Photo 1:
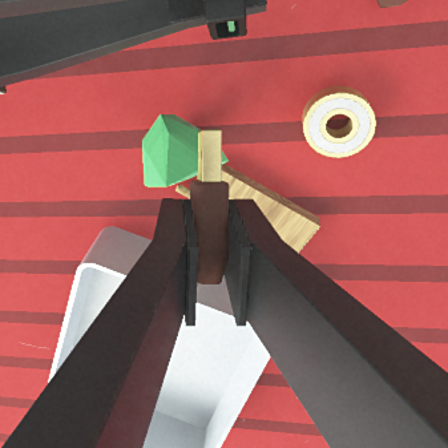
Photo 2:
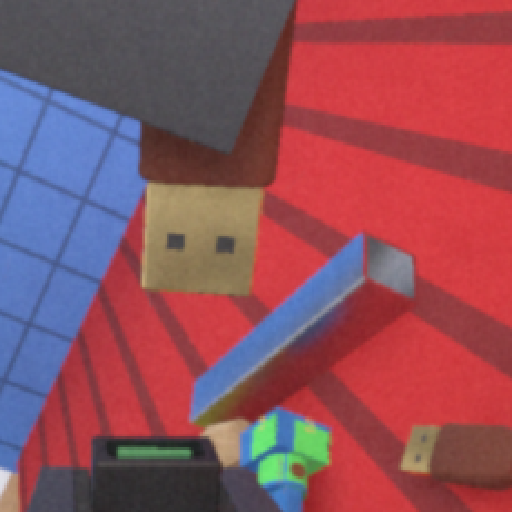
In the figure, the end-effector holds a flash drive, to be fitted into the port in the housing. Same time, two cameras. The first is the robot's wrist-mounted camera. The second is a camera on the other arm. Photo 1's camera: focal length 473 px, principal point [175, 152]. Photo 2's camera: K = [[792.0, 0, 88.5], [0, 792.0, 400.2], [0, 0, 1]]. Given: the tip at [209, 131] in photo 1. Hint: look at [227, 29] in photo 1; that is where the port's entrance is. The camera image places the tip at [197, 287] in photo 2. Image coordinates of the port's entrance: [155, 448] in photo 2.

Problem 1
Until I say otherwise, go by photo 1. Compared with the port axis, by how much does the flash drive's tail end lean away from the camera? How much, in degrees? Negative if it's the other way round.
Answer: 0

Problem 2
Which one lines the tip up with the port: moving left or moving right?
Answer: right

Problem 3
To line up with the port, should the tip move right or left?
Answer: right

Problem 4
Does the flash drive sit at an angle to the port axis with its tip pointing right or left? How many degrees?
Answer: right, 6 degrees

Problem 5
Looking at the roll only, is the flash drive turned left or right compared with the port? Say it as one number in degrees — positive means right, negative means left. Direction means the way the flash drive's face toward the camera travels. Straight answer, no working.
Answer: +11

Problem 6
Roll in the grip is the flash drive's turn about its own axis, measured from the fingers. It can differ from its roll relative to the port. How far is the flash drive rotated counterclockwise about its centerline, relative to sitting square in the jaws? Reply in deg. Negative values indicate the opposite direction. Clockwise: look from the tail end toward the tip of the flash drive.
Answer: 0

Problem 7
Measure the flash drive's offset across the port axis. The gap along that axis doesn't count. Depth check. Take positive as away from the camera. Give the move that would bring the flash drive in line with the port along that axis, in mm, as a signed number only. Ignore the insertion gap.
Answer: -3

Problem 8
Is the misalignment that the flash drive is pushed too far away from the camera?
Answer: Yes
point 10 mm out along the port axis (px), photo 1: [231, 72]
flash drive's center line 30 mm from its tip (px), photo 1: [208, 256]
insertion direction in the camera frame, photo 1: [-0.09, -1.00, 0.02]
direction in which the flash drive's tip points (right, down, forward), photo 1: [0.01, -1.00, 0.01]
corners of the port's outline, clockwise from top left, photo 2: [105, 440], [200, 440], [207, 457], [107, 457]
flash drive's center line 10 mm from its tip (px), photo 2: [204, 197]
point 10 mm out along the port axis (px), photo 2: [159, 376]
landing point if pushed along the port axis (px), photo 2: [184, 471]
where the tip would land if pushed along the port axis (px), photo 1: [200, 36]

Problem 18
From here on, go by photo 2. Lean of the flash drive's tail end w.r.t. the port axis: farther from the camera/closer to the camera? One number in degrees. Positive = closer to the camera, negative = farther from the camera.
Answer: +6

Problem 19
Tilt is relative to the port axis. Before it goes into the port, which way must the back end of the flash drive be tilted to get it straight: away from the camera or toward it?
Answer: The back end must be tilted 6° away from the camera.
